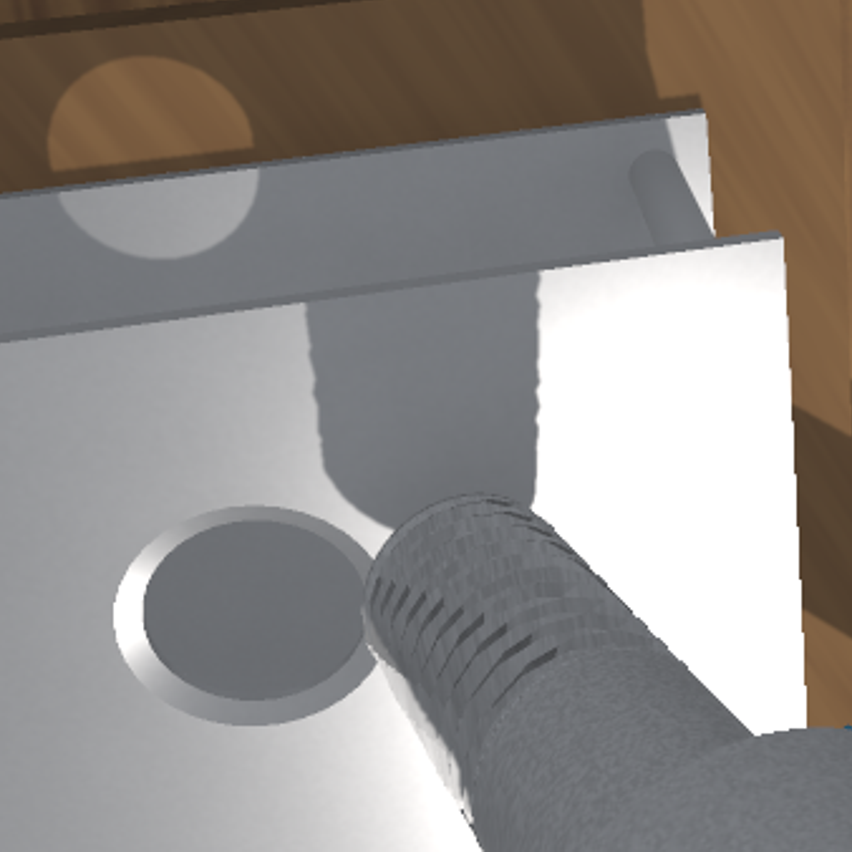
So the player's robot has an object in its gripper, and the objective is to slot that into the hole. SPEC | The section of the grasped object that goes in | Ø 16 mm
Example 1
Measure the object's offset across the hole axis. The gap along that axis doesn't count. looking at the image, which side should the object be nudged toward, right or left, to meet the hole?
left
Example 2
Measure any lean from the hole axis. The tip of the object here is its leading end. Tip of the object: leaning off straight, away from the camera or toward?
Away
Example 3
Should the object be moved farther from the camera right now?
Yes
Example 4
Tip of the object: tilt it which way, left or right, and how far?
14° to the right
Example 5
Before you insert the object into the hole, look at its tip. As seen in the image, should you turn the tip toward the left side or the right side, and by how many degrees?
The right side, 14 degrees
